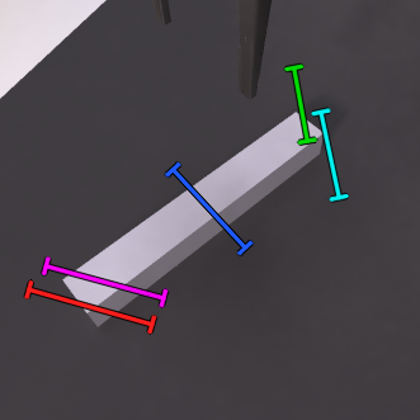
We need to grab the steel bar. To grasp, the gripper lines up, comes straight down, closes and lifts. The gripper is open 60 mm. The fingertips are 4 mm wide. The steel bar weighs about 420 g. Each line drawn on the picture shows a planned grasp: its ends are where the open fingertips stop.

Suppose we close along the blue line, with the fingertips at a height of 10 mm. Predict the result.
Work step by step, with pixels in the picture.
Open fingertips: (173, 169) and (245, 247)
Way in: clear.
The fingers overlap it by 8 mm from their tips.
Width at the pads: 20 mm
Once gripped, the pads press on it head-on.
Weight: about 420 g
Center of mass: (206, 209), 1 mm horizontally from the middle of where it's gripped
The pads can hold that.
Answer: It's held firmly, and lifts cleanly.
